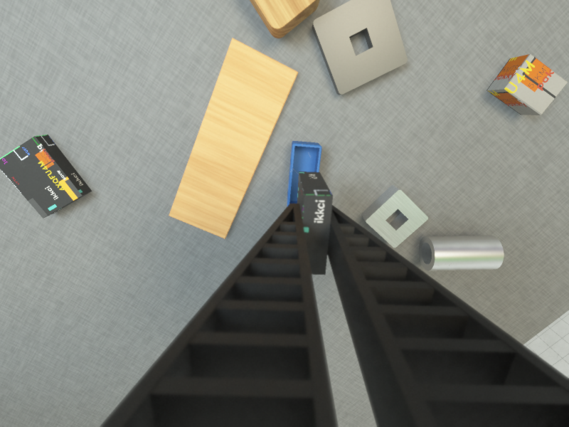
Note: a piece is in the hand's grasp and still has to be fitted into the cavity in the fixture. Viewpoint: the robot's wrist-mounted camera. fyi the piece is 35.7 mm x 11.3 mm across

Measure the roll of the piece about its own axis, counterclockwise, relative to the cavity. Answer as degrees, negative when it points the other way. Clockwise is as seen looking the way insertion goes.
3
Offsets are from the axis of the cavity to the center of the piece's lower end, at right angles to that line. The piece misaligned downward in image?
Yes
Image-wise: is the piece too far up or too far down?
Too far down
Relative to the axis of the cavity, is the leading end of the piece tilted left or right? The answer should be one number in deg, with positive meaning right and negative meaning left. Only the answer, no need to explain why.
0
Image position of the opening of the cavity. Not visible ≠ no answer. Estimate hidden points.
(303, 177)
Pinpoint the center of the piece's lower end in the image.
(307, 203)
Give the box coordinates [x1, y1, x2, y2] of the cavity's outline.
[289, 145, 319, 207]
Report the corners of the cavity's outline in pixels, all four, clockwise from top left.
(294, 145), (319, 147), (312, 207), (289, 205)
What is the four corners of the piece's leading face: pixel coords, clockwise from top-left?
(298, 171), (319, 172), (315, 233), (295, 232)
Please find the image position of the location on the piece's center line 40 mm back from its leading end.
(314, 232)
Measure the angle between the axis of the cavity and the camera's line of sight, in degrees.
13°
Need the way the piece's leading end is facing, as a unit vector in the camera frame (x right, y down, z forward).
[0.00, -0.34, 0.94]
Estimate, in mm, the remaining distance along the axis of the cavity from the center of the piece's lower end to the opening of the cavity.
Unclear when looking along the axis: about 27 to 48 mm. A look from the side would help.
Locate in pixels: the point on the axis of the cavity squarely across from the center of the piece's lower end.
(307, 191)
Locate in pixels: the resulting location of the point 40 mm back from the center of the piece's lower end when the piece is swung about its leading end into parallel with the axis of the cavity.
(314, 232)
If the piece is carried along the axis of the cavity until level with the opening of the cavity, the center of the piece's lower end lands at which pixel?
(303, 187)
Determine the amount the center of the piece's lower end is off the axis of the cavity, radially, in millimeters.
6.7 mm
